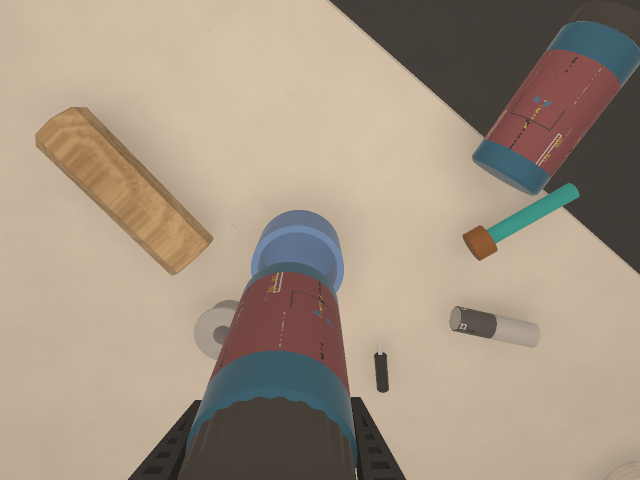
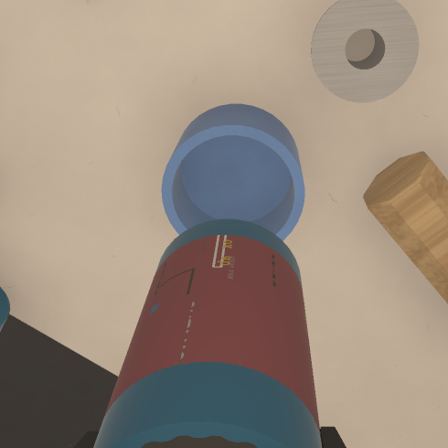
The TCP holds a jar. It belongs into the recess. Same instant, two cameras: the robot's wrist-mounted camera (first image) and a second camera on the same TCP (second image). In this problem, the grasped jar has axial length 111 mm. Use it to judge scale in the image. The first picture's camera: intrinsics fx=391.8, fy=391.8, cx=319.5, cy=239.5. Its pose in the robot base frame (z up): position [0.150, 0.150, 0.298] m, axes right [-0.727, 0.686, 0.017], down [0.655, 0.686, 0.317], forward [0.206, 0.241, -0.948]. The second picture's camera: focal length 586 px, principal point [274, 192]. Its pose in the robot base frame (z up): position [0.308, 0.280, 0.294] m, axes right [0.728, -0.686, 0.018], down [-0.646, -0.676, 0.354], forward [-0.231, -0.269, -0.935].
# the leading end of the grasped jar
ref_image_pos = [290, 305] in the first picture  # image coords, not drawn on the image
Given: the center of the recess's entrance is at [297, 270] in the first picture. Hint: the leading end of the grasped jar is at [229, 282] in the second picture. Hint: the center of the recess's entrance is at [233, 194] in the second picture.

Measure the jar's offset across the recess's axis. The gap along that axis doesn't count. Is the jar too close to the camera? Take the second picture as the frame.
No.
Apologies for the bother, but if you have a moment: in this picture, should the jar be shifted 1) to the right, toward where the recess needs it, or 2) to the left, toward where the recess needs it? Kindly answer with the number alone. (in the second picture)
2
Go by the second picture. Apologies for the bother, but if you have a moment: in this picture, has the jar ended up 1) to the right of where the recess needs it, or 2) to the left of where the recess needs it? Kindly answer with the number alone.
1
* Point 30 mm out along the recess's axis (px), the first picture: [295, 288]
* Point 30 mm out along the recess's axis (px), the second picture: [229, 221]
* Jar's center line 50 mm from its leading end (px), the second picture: [219, 373]
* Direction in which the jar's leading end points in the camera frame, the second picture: [-0.02, -0.35, 0.94]
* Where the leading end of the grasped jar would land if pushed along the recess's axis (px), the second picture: [236, 210]
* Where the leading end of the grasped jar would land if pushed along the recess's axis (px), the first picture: [295, 259]
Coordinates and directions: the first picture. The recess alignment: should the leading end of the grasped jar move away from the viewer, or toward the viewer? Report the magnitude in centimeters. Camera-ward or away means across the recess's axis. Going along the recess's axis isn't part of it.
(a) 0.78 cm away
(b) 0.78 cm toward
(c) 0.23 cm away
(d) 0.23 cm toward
a
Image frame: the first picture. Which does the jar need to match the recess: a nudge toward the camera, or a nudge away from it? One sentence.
It needs a nudge away from the camera.
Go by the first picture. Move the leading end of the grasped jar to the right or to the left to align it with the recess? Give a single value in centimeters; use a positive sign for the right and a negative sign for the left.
+0.24
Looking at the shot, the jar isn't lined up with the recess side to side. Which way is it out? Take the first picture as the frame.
Left
